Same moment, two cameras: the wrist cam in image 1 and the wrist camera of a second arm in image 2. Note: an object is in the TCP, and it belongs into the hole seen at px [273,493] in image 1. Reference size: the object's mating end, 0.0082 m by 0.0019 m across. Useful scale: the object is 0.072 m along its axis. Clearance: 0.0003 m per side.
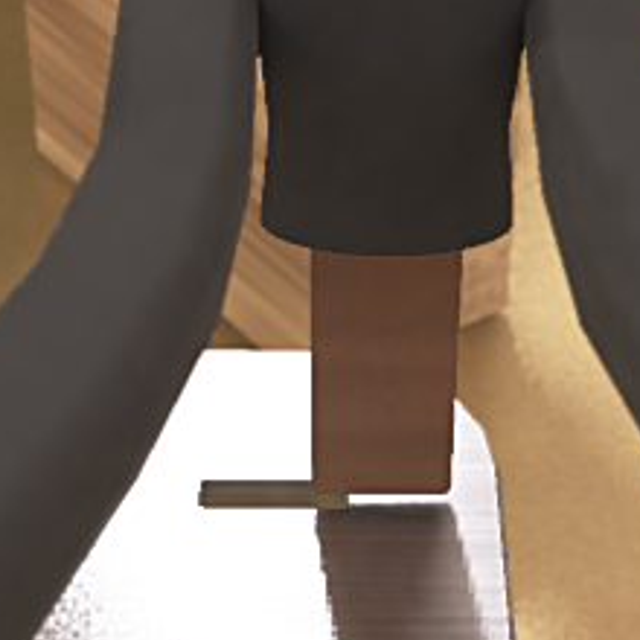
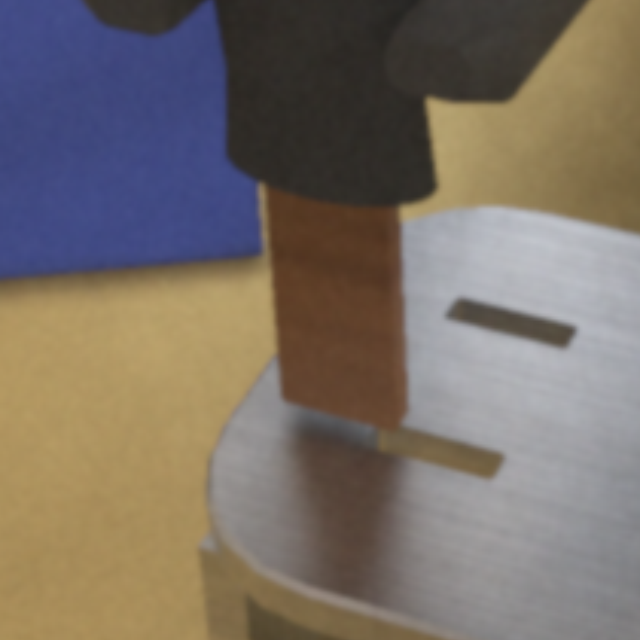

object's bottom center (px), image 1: [380, 483]
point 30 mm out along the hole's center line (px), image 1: [267, 55]
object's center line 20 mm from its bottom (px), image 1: [387, 203]
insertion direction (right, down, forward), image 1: [-0.02, 0.82, 0.57]
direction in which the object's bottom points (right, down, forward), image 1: [-0.02, 0.82, 0.57]
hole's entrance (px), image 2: [434, 449]
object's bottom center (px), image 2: [344, 408]
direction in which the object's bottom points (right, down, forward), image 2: [0.02, 0.85, 0.52]
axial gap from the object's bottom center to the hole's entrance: 1.1 mm
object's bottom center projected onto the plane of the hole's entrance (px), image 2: [345, 421]
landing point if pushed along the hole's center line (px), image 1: [380, 497]

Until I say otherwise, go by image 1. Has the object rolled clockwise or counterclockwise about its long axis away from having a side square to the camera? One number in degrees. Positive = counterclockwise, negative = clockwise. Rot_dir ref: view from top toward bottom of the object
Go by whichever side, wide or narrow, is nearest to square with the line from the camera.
2

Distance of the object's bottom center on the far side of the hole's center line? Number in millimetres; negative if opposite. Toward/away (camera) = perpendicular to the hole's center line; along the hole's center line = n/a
-0.3
